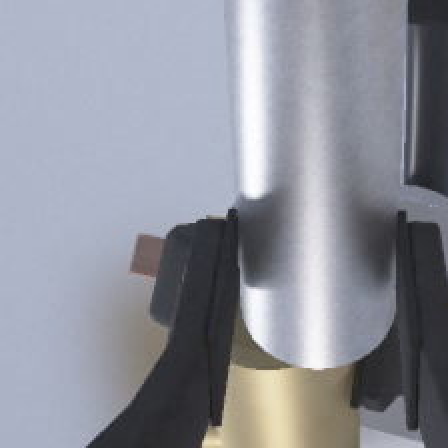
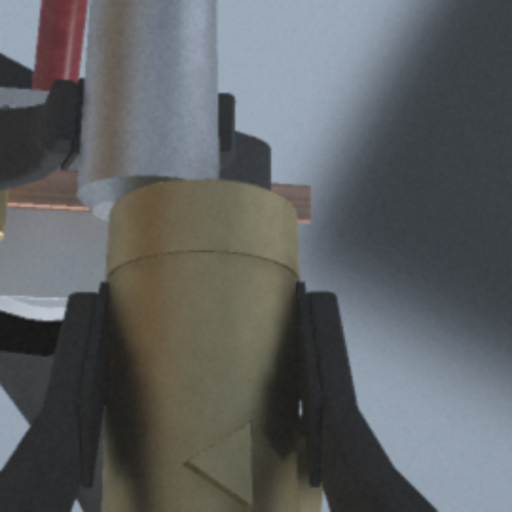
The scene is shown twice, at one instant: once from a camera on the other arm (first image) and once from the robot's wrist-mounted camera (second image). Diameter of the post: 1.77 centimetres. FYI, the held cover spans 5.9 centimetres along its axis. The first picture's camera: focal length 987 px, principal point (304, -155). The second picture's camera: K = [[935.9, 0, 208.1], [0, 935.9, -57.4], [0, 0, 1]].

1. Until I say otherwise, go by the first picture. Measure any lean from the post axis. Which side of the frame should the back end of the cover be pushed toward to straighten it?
Left
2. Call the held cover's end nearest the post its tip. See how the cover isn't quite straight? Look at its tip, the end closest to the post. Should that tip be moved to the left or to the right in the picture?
Right
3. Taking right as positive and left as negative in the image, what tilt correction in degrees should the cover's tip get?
2.4°
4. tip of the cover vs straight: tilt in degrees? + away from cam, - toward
-6.8°
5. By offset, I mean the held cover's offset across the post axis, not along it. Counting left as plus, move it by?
-5.3 mm
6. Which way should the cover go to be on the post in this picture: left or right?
right
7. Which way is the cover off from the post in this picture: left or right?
left
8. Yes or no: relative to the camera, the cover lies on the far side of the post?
Yes
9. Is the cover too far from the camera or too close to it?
Too far from the camera, by 6.0 mm.
